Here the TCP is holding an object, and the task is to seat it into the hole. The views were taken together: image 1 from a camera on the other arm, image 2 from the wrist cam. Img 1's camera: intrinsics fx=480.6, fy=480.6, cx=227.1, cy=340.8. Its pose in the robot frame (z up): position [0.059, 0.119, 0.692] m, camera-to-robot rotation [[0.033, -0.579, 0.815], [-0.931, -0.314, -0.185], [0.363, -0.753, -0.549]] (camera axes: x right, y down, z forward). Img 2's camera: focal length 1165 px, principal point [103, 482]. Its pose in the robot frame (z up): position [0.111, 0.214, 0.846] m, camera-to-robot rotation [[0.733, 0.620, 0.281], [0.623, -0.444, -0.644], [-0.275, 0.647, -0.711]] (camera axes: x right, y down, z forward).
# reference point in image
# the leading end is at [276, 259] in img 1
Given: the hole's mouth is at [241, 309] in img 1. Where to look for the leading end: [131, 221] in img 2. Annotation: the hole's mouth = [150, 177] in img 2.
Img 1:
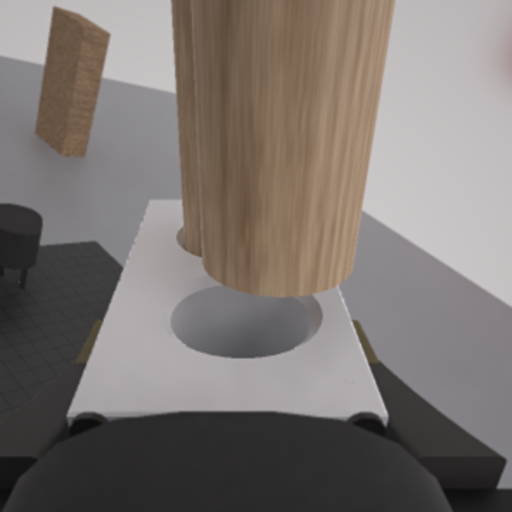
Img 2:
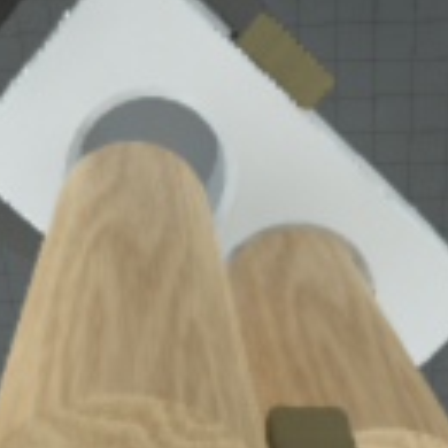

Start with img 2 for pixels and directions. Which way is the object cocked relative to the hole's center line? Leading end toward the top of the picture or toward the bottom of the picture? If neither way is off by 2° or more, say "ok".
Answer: ok

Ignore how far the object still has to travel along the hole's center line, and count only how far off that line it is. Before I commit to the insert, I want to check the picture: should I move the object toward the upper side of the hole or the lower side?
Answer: Move it toward the upper side in the picture.
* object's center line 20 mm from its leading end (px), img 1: [282, 154]
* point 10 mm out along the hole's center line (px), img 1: [241, 266]
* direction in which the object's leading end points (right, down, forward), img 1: [0.01, 0.81, 0.58]
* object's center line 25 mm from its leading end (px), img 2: [130, 255]
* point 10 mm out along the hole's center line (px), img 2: [150, 188]
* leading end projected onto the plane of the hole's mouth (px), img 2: [131, 207]
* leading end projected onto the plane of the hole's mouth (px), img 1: [273, 306]
